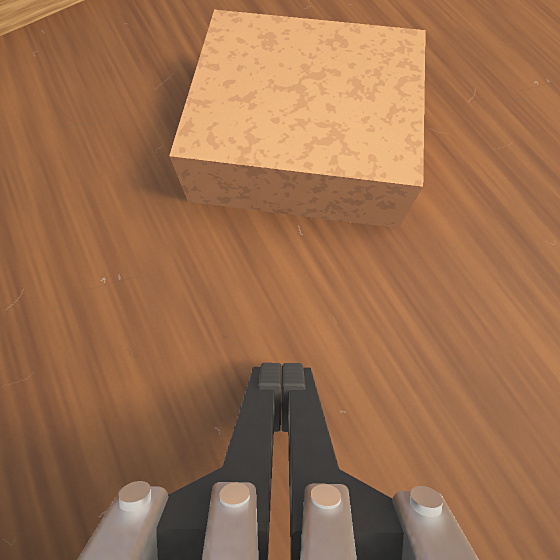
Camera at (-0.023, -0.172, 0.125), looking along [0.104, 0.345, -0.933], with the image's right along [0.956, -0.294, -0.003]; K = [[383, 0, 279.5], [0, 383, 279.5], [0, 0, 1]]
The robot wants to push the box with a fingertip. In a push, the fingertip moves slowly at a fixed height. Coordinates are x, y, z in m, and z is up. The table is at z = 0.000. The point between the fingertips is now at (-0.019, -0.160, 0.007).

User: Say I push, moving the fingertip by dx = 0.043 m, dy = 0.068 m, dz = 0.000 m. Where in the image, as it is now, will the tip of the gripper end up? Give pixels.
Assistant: (337, 167)

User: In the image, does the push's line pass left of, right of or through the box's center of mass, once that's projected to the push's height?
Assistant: Right of it

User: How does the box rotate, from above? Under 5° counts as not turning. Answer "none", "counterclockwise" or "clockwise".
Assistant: counterclockwise

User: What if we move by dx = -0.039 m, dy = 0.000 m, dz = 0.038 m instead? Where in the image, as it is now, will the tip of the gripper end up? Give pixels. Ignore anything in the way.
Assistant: (92, 423)
